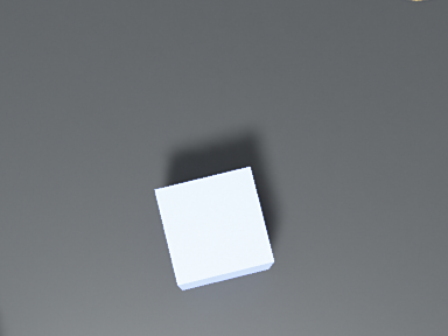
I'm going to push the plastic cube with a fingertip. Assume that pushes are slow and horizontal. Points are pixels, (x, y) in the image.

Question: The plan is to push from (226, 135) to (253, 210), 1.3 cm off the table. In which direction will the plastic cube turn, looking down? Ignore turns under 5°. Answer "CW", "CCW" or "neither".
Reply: CW
